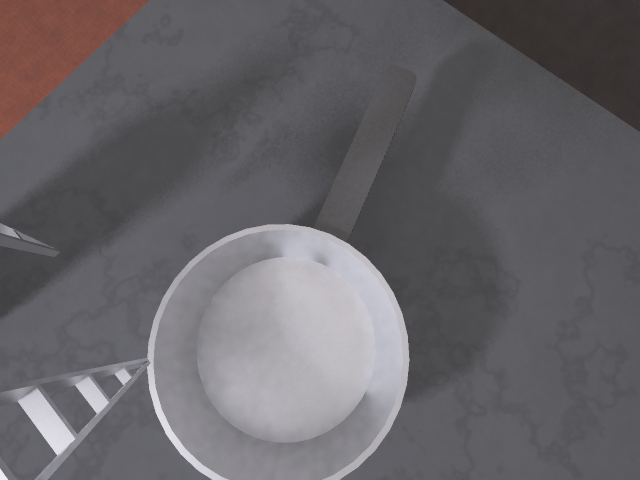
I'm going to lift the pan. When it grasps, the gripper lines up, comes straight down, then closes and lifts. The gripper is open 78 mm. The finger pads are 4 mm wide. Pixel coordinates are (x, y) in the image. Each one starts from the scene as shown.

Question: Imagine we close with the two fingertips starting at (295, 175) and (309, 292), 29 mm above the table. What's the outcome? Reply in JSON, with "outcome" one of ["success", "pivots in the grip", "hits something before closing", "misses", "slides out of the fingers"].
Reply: {"outcome": "pivots in the grip"}

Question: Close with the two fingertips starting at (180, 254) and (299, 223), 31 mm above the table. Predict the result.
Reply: A finger catches its edge, and pushes it aside.

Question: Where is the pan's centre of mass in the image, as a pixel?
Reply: (289, 334)
